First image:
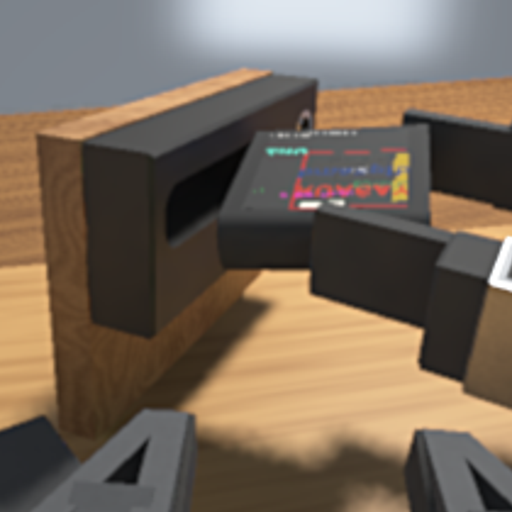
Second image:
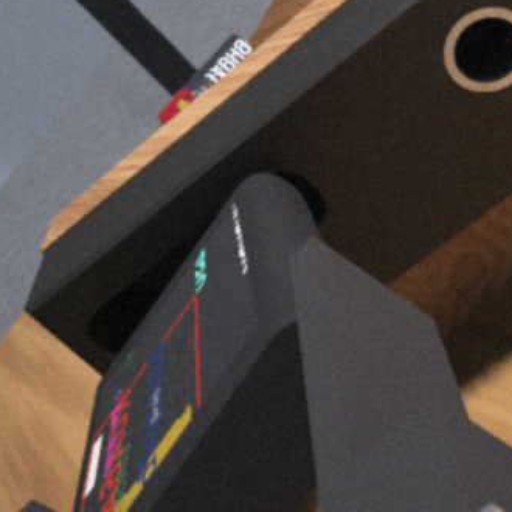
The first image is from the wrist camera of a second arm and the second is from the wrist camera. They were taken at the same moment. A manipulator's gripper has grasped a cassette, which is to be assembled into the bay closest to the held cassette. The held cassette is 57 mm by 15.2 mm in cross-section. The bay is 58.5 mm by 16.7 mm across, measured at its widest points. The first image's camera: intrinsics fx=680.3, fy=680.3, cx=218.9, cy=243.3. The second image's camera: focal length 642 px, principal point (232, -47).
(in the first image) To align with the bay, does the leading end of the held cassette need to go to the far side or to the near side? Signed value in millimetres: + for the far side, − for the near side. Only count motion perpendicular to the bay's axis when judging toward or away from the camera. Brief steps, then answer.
The first image: leading end at (243, 194), bay at (217, 189)
The second image: leading end at (202, 303), bay at (204, 271)
Let g be the gap along the axis, d the offset away from the first image's camera, and s the offset downward in the first image
s ≈ 0.3 mm
In the first image it looks 7.0 mm out along the axis: 0.92 g + 0.4 d = 7.0
In the second image it looks -0.4 mm across the axis (right is positive): 0.92 d + 0.39 s = -0.4
Solving: g = 7.9 mm, d = -0.6 mm
So: 0.6
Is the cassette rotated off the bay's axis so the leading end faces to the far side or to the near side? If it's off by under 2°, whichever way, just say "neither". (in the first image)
Near side
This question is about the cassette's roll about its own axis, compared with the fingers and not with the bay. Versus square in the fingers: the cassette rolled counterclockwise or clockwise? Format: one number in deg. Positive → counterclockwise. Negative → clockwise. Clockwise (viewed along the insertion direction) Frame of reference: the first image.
4
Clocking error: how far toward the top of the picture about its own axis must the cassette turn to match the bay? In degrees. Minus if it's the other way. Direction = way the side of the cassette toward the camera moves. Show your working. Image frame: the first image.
Across its leading end, its midline runs from (239, 169) to (247, 219)
Matched to the bay, that would run from (240, 166) to (245, 221)
So it's rolled about 12° toward the bottom of the picture
So: 12
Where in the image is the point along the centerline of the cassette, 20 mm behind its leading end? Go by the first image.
(318, 193)
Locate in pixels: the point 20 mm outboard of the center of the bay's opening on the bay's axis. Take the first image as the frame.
(287, 201)
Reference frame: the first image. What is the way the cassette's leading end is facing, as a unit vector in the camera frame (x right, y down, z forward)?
[-0.96, 0.00, 0.28]
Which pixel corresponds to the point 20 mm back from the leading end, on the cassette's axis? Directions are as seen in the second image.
(205, 373)
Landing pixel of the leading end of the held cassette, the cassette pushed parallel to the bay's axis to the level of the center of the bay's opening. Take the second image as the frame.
(202, 273)
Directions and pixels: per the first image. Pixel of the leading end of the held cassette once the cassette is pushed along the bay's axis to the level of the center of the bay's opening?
(216, 190)
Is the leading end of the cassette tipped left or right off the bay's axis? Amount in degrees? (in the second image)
2° left
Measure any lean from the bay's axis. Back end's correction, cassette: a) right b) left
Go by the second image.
b
